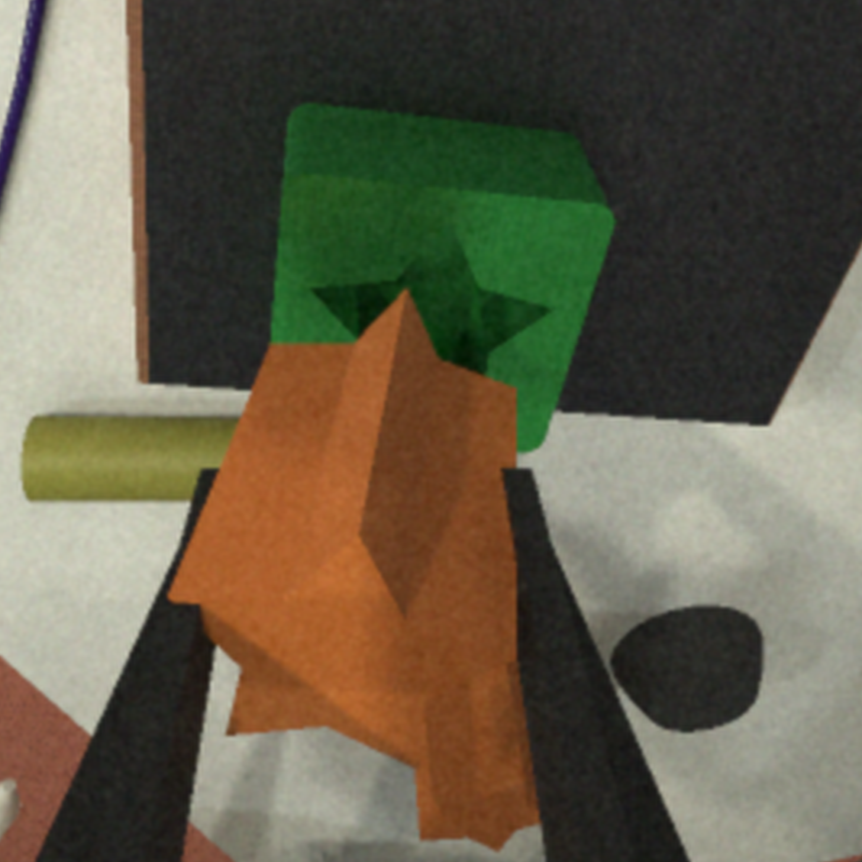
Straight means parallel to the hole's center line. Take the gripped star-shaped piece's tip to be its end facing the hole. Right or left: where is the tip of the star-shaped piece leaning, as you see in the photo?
right

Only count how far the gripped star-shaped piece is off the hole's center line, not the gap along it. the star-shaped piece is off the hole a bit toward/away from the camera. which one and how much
toward, 2 mm

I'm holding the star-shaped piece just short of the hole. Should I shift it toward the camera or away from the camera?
I should shift it away from the camera.

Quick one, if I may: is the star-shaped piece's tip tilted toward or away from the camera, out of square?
Away

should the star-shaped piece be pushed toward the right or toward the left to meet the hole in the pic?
toward the right
